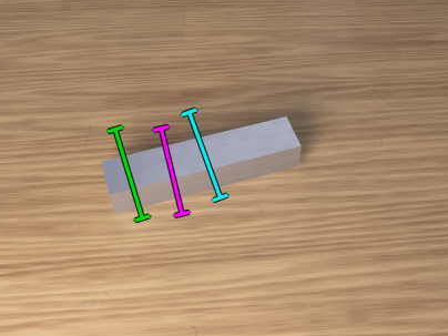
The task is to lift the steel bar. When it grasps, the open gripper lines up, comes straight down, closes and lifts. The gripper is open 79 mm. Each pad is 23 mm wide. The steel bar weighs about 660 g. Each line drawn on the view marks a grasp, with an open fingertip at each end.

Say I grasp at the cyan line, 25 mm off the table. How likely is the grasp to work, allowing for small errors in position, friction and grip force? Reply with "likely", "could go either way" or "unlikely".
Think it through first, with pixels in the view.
Open fingertips: (189, 112) and (220, 197)
Way in: clear.
Between the pads: nothing. They close 3 mm short of it.
Answer: unlikely
